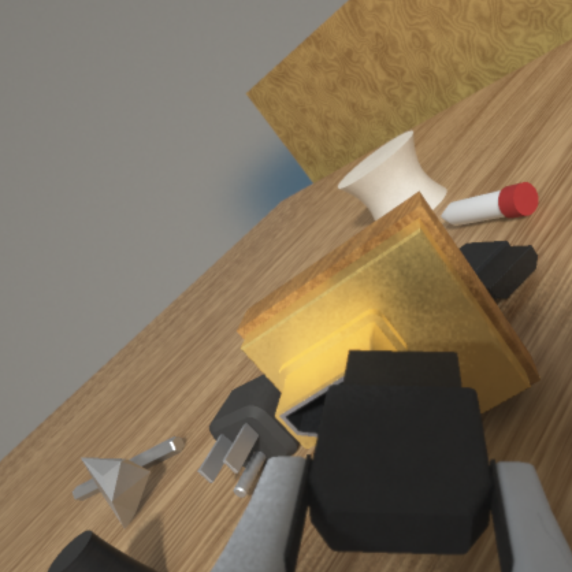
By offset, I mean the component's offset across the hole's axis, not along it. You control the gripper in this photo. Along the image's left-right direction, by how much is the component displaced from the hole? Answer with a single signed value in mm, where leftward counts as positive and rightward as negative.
-13.4 mm
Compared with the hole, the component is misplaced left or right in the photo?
Right
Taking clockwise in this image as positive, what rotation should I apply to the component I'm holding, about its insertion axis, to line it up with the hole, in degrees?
-35.6°
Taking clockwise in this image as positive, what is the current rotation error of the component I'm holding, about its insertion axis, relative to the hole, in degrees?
+35.6°
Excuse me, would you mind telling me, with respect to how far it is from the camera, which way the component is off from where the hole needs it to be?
Too near the camera
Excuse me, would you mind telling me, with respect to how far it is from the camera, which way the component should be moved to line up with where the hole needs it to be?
Farther from the camera
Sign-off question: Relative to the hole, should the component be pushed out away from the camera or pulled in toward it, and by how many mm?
Out away from the camera, 11.1 mm
